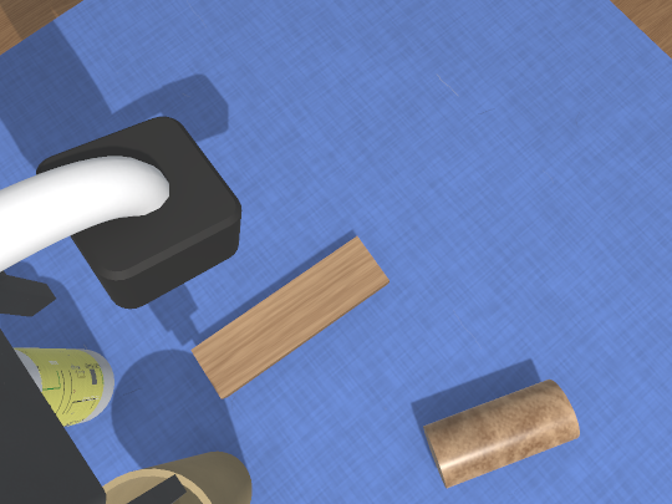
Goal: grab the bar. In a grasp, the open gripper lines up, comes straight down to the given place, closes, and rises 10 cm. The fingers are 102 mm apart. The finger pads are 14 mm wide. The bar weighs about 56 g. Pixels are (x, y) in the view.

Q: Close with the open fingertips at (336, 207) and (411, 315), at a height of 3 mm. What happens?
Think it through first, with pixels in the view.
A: Way in: clear.
The fingers overlap it by 12 mm from their tips.
Width at the pads: 41 mm
Once gripped, the pads press on it head-on.
Weight: about 56 g
Center of mass: (293, 315), 72 mm horizontally from the middle of where it's gripped
The pads can hold that.
Answer: It's held firmly, and lifts cleanly.
